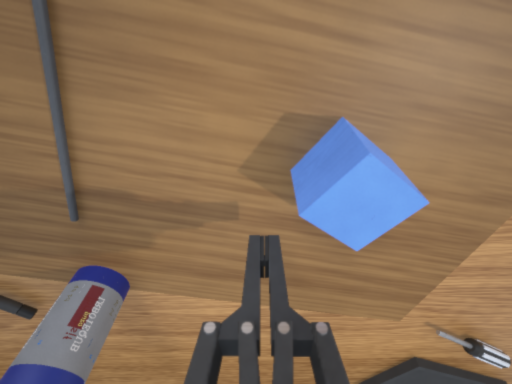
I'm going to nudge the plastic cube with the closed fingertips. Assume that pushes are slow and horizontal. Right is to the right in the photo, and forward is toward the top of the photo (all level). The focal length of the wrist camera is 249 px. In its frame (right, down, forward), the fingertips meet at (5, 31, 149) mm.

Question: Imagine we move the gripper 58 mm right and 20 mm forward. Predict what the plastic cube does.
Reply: It slides, and turns counterclockwise by about 40° (seen from above).

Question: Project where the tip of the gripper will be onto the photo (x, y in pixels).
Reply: (369, 221)

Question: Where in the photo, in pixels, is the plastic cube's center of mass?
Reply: (349, 184)

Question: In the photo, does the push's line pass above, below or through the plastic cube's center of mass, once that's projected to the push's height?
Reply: Below it
